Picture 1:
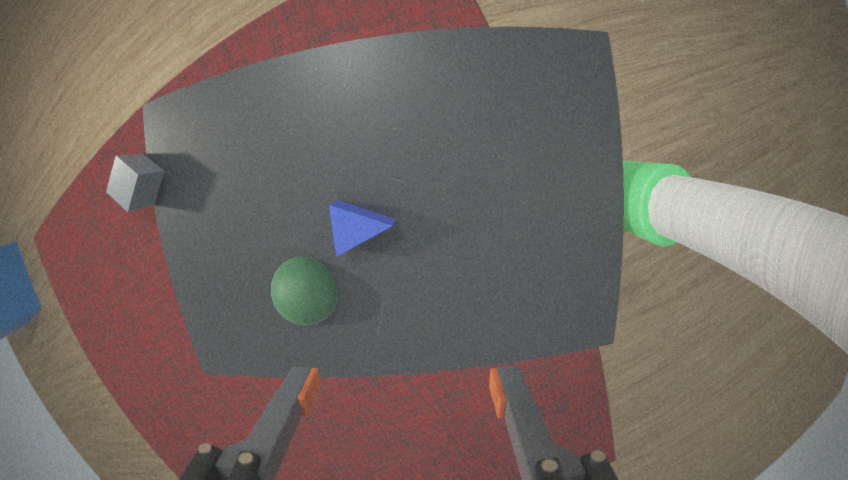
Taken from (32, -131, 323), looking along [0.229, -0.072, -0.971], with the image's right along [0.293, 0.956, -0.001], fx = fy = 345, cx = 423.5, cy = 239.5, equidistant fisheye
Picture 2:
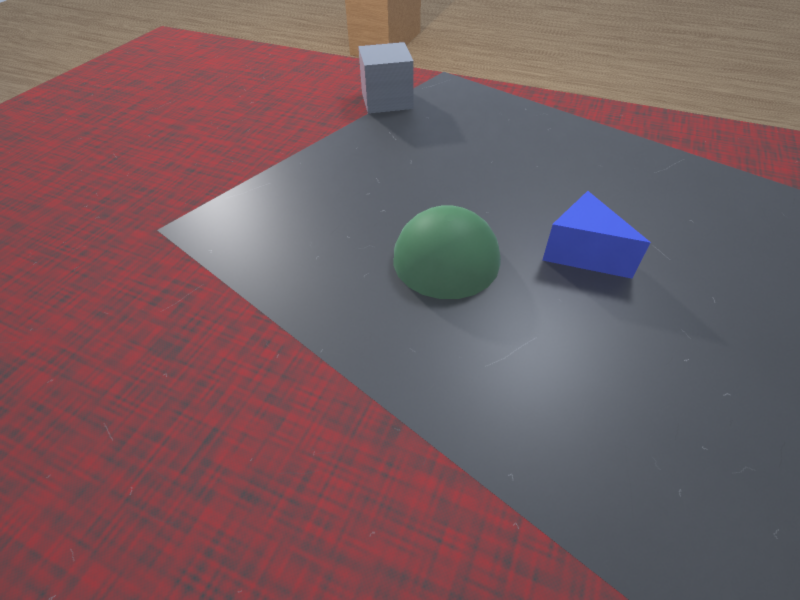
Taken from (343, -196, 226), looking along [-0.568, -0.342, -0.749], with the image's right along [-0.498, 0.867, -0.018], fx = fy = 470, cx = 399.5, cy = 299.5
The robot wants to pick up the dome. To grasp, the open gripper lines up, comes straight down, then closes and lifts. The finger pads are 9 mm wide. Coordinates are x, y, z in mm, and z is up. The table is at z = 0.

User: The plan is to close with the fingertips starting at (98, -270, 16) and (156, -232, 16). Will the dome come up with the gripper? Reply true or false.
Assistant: false
